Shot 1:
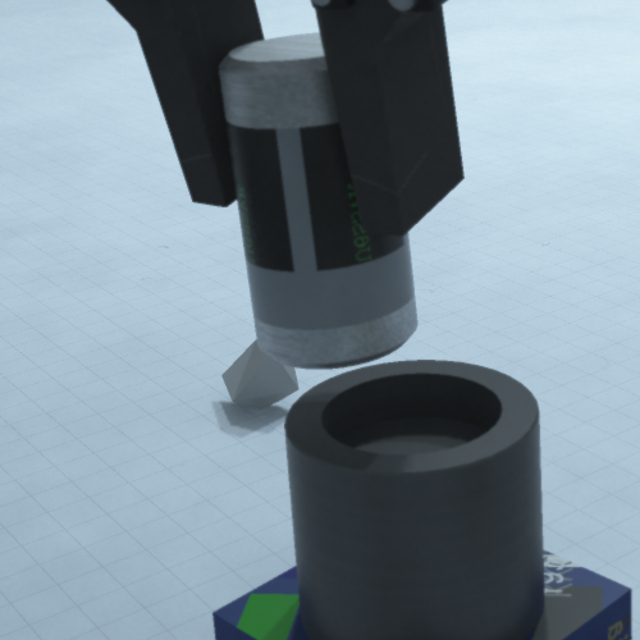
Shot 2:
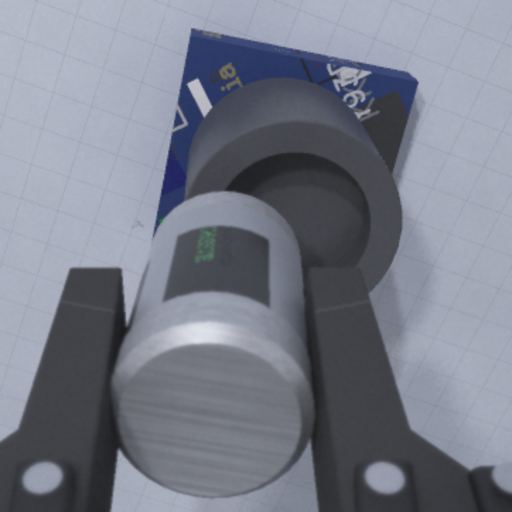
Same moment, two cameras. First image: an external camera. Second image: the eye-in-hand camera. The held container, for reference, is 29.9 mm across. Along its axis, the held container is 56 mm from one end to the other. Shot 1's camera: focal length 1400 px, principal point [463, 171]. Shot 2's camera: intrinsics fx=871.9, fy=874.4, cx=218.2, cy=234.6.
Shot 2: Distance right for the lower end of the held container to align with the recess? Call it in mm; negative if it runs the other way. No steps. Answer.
14.5
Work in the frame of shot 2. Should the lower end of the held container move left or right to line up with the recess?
right
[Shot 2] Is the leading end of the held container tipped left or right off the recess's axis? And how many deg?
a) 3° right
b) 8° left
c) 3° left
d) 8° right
a
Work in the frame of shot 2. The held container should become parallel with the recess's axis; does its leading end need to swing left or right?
left
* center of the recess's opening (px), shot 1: [411, 411]
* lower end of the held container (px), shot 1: [339, 340]
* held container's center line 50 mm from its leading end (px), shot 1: [306, 78]
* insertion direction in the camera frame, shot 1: [0.04, 0.96, 0.28]
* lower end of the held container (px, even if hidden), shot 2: [225, 258]
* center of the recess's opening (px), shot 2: [292, 227]
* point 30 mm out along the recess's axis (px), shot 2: [305, 289]
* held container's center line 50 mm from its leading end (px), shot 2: [211, 399]
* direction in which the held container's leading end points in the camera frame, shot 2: [0.05, -0.39, 0.92]
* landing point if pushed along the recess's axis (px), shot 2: [224, 235]
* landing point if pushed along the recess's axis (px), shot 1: [343, 399]
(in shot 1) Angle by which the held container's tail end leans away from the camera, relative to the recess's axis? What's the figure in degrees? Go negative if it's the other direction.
1
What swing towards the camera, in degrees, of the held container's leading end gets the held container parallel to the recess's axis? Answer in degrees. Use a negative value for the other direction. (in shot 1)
-1
